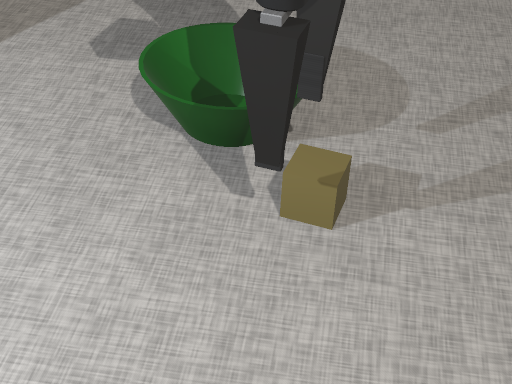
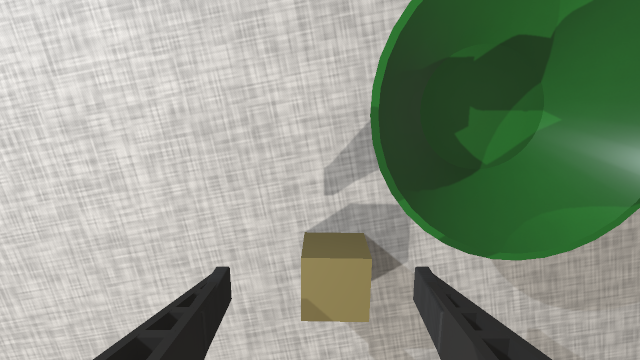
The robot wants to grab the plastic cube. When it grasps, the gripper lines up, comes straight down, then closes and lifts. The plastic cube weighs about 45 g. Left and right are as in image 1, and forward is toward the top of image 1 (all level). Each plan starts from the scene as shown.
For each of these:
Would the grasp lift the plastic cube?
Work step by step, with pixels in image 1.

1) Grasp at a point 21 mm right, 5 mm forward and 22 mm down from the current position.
Open fingertips: (302, 188) and (335, 124)
Their height above the table: 41 mm
Way in: clear.
Between the pads: nothing. They close 4 mm short of it.
Answer: No.

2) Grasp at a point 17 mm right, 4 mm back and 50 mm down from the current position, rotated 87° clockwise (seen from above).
Open fingertips: (253, 183) and (370, 208)
Their height above the table: 13 mm
Way in: clear.
The fingers overlap it by 23 mm from their tips.
Width at the pads: 37 mm
Once gripped, the pads press on it head-on.
Weight: about 45 g
Center of mass: (315, 186), 5 mm horizontally from the middle of where it's gripped
The pads can hold that.
Answer: Yes.

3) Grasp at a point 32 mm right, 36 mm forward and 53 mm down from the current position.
Open fingertips: (312, 197) and (341, 137)
Their height above the table: 10 mm
Way in: a finger hits the plastic cube at (303, 164).
Answer: No.
